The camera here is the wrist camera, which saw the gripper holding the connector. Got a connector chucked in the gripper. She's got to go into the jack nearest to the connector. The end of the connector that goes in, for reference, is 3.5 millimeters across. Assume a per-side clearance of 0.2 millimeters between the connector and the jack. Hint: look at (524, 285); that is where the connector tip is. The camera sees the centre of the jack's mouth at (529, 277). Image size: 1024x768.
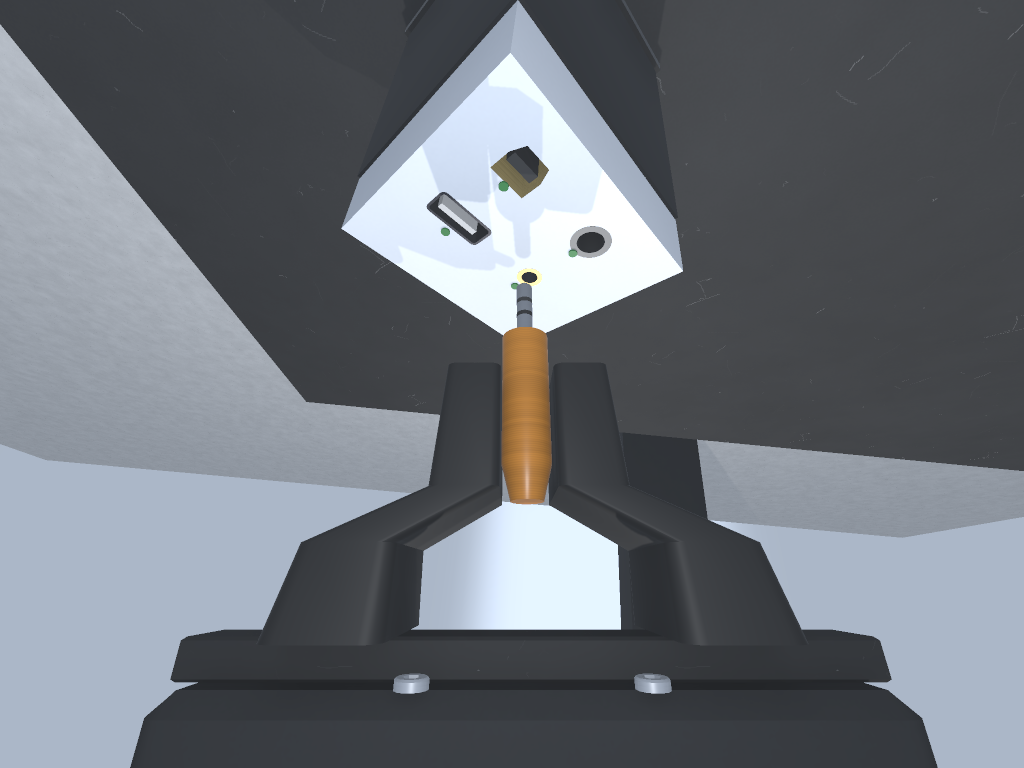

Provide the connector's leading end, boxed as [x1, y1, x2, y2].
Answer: [518, 282, 529, 289]

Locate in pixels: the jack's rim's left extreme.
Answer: (521, 276)

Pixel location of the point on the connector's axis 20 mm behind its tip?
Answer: (525, 363)

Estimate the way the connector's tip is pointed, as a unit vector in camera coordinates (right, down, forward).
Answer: [0.00, -0.91, 0.41]

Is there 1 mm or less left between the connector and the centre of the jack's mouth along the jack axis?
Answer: no

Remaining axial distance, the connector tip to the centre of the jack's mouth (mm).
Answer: 5 mm

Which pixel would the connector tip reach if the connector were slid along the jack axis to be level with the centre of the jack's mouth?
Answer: (525, 269)

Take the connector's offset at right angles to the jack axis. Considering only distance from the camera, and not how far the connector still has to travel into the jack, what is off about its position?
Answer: It is too close to the camera

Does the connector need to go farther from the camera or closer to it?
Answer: Farther from the camera, by 2 mm.

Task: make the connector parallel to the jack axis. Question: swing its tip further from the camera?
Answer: yes

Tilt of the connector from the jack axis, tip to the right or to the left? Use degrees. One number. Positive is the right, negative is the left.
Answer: -4.2

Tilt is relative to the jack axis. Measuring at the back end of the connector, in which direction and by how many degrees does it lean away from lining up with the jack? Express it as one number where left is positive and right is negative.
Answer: -4.2°

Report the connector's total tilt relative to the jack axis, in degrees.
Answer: 5.7
